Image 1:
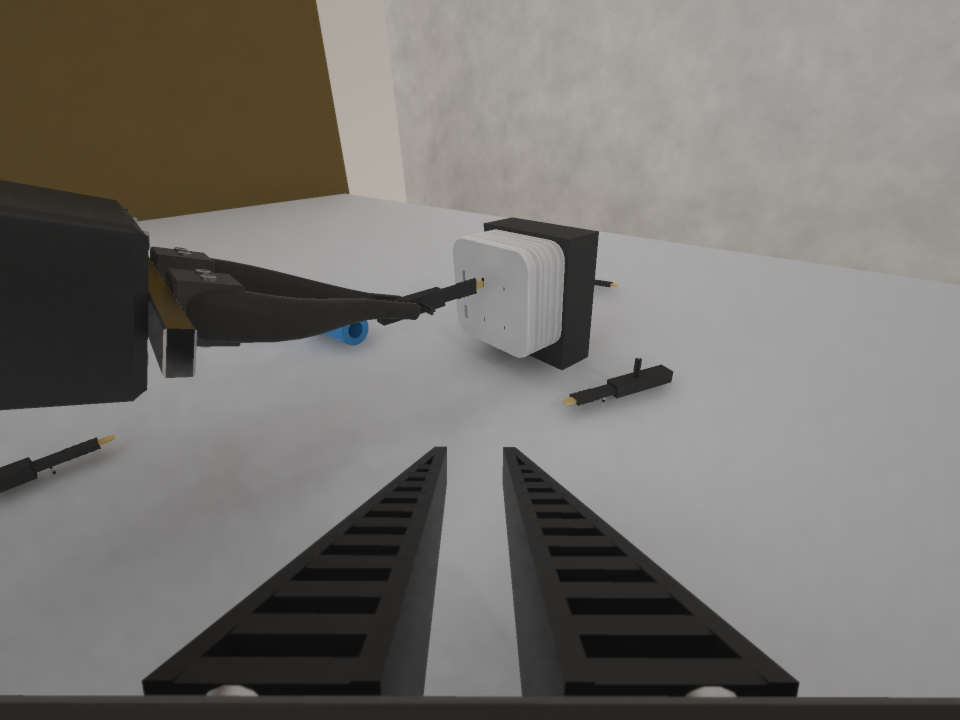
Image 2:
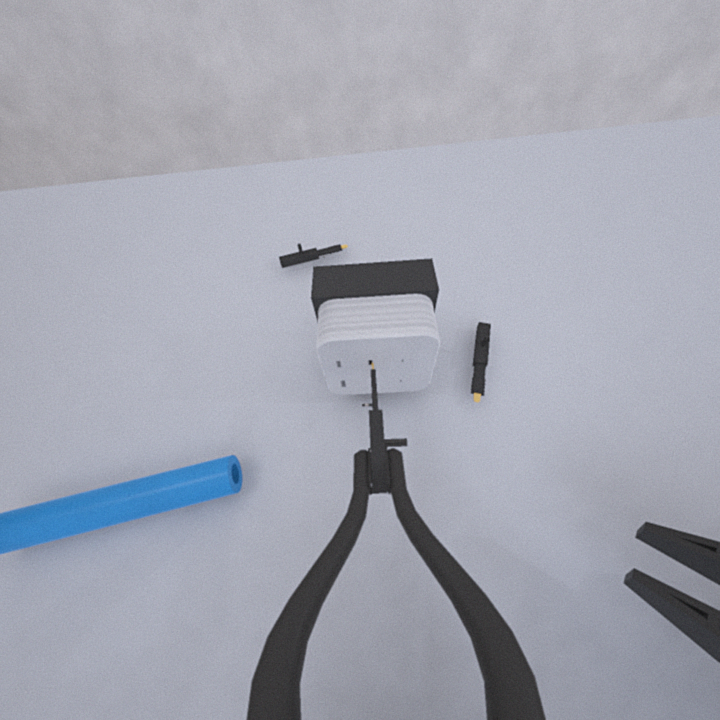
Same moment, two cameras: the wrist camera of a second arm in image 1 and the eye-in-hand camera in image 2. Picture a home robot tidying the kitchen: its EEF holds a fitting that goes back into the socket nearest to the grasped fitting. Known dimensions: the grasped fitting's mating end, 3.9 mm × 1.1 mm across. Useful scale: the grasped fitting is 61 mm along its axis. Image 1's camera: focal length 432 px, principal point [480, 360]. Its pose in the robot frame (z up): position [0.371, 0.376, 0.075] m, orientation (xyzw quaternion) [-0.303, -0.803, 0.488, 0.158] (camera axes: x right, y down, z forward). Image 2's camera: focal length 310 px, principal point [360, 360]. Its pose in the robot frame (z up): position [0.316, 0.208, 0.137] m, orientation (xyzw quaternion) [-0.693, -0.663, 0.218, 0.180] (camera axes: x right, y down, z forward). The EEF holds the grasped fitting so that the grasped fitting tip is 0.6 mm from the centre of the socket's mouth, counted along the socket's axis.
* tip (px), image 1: [483, 283]
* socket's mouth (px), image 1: [482, 282]
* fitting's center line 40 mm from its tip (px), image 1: [418, 303]
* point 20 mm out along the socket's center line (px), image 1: [452, 291]
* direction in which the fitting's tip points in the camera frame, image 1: [0.77, -0.33, 0.55]
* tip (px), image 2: [372, 363]
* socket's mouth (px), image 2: [370, 362]
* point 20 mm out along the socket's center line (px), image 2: [372, 398]
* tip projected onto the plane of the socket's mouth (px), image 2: [372, 362]
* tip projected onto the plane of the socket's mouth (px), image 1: [484, 283]
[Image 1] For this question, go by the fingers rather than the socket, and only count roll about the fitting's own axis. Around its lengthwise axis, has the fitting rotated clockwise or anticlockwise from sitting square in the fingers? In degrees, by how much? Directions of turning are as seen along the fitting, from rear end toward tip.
Can't tell exactly from this view: somewhere between 20° clockwise and 12° anticlockwise. I'd look again from closer, or from another side.
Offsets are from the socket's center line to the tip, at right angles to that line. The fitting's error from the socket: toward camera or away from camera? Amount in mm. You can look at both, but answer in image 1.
Toward camera, 0.9 mm.
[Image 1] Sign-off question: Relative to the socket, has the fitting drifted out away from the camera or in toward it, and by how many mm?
In toward the camera, 0.9 mm
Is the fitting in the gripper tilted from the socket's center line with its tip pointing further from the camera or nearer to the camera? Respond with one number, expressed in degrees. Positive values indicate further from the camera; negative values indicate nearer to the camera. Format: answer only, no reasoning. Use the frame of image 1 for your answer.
0
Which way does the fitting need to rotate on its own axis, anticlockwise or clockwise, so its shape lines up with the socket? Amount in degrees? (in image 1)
Unclear from this view: probably between 4° clockwise and 28° anticlockwise. A closer look or another angle would help.
